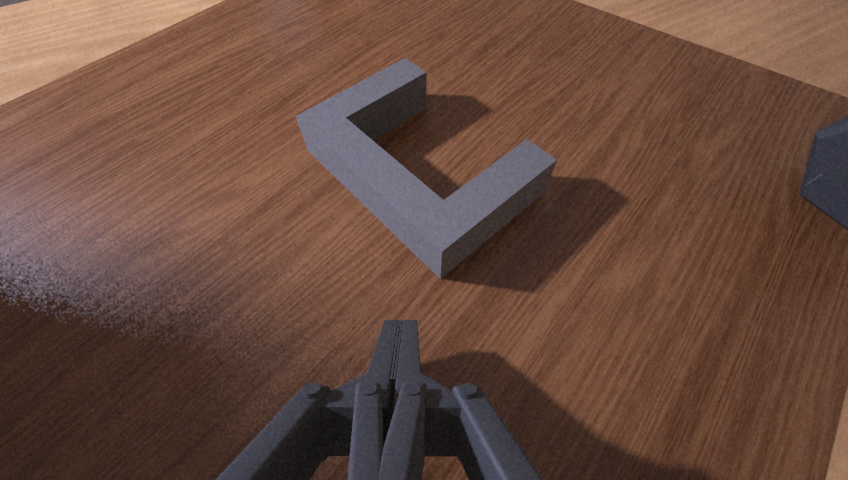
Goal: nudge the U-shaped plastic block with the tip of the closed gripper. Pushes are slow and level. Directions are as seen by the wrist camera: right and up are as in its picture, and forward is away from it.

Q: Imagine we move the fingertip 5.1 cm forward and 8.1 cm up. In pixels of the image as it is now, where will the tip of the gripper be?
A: [407, 154]

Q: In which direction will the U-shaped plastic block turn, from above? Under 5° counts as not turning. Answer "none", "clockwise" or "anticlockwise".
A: anticlockwise

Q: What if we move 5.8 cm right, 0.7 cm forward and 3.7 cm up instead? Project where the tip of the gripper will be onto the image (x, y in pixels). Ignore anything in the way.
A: [549, 240]
